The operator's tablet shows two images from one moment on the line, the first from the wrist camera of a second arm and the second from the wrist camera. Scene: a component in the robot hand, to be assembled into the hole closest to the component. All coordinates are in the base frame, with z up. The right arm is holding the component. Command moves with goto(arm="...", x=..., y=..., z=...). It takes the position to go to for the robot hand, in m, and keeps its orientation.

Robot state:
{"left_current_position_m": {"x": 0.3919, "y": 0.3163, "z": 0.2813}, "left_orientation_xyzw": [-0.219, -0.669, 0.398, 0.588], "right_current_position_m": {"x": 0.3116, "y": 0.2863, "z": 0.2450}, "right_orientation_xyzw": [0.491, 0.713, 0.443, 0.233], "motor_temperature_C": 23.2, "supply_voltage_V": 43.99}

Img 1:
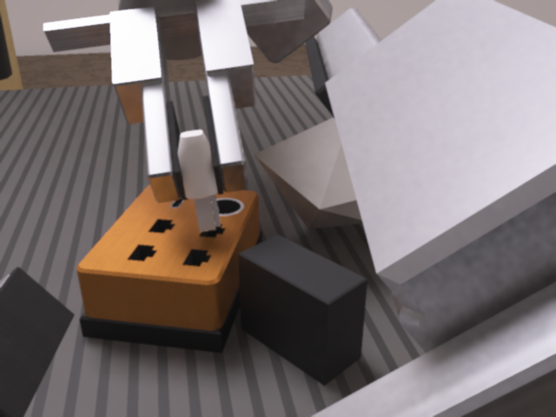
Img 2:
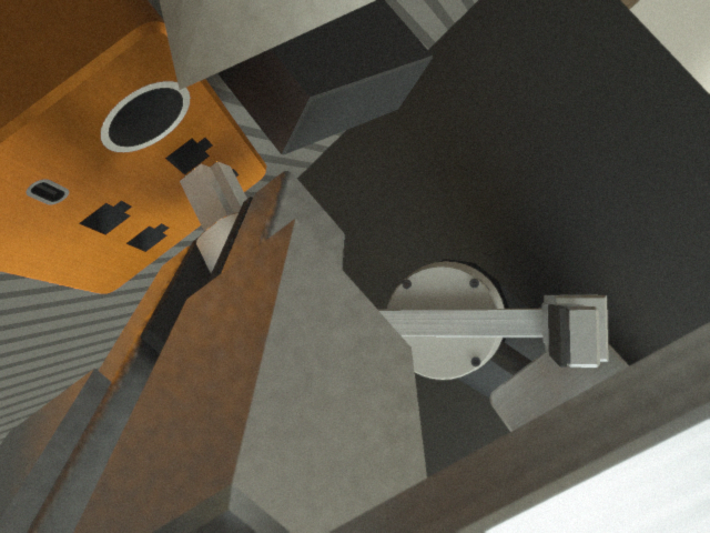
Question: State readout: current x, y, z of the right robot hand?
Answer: {"x": 0.3116, "y": 0.2863, "z": 0.2450}

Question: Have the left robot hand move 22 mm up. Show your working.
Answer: Now at {"x": 0.3919, "y": 0.3163, "z": 0.2813}
Move by {"x": 0.0000, "y": 0.0000, "z": 0.0220}
x: 0.3919 + 0.0000 = 0.3919
y: 0.3163 + 0.0000 = 0.3163
z: 0.2813 + 0.0220 = 0.3033
Final answer: goto(arm="left", x=0.3919, y=0.3163, z=0.3033)
